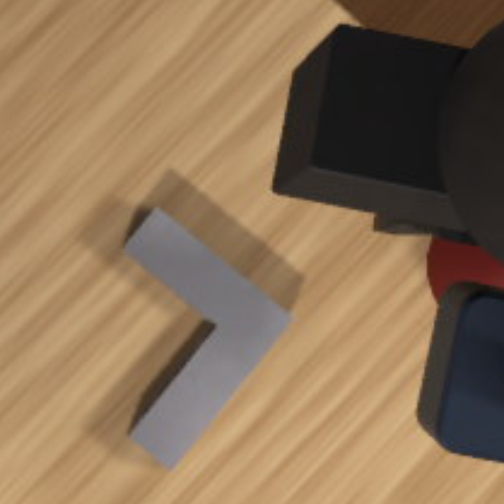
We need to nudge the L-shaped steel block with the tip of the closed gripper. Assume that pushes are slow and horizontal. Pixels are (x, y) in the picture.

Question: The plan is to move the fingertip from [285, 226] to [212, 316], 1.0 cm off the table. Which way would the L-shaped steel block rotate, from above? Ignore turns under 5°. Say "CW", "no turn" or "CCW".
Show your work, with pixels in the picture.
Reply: In the picture, it goes mostly down.
The center of mass is at [199, 334].
The push's line passes through the center of mass.
Pushing down, through the center of mass, slides it with almost no turn.
Answer: no turn
